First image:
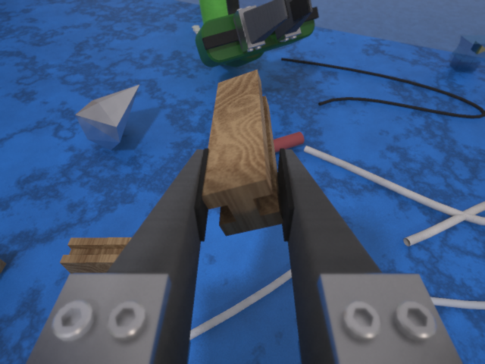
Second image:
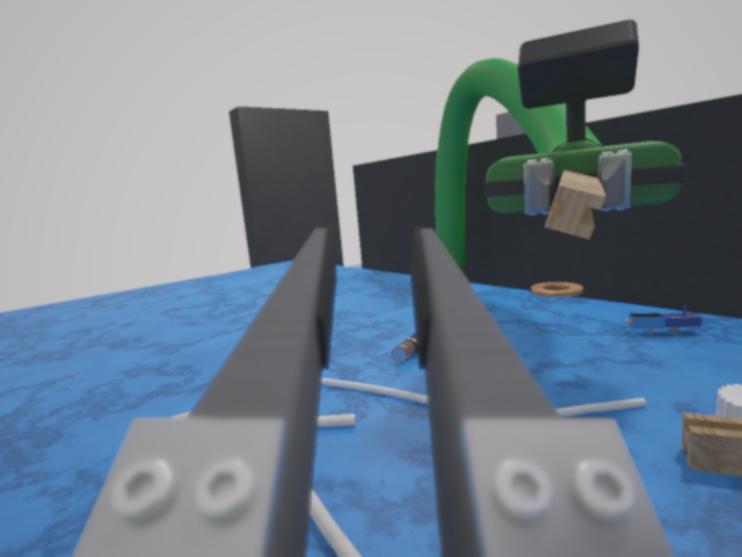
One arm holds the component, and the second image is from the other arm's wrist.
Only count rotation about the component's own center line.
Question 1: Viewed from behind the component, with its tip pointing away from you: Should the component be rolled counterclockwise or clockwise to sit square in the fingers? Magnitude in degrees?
Clockwise, 19°
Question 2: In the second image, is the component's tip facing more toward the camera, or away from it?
Toward
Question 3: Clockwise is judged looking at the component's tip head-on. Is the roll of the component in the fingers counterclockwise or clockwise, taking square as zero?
Clockwise
